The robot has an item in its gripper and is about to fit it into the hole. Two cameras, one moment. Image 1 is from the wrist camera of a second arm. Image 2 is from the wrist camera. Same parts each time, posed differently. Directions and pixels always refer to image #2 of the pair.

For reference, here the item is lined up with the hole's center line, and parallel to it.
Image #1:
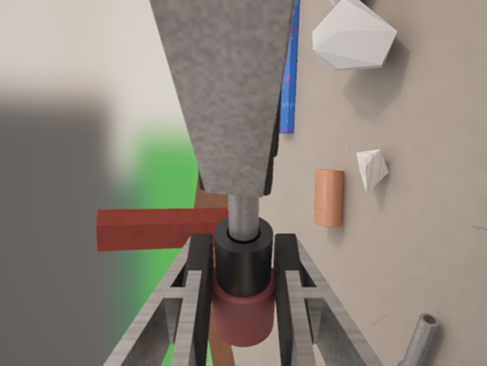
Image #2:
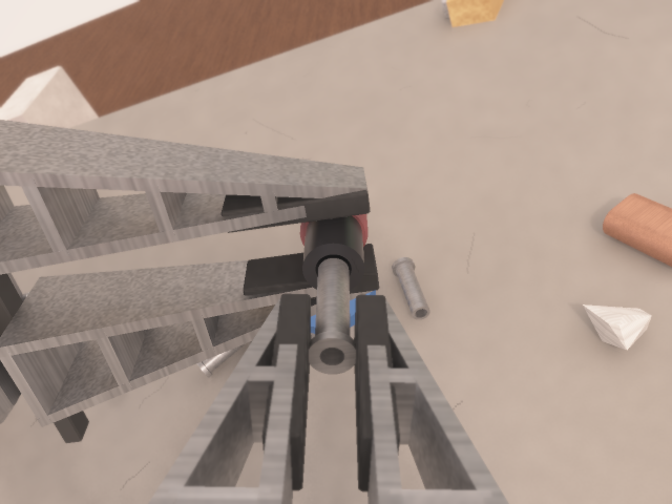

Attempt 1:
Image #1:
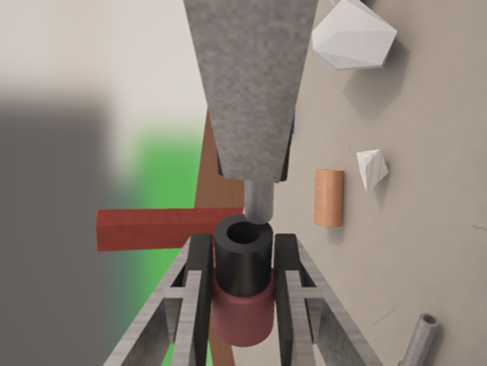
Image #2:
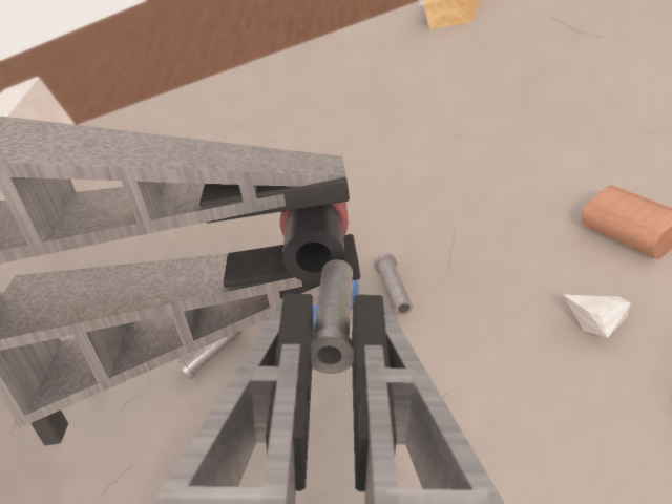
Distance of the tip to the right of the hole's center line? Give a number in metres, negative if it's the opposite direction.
+0.006

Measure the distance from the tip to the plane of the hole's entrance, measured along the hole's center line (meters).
0.002 m

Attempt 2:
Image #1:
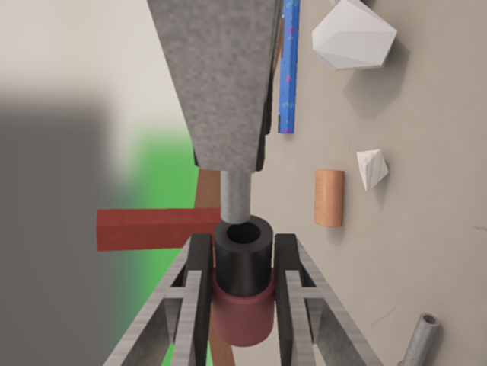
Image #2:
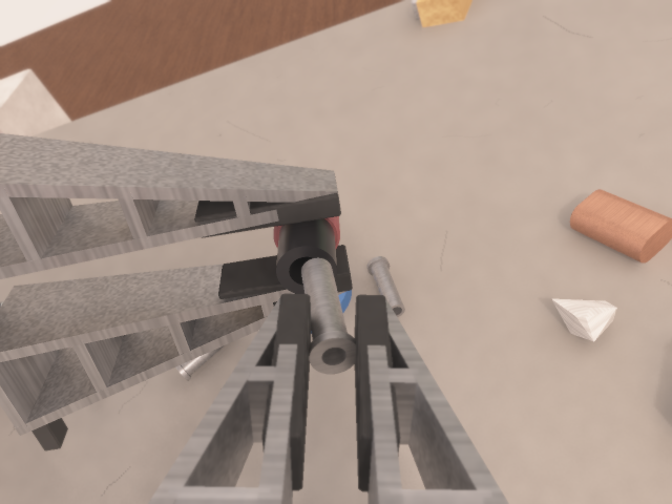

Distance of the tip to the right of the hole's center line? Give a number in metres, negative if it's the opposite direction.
+0.002

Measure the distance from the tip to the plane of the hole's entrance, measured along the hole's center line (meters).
0.003 m
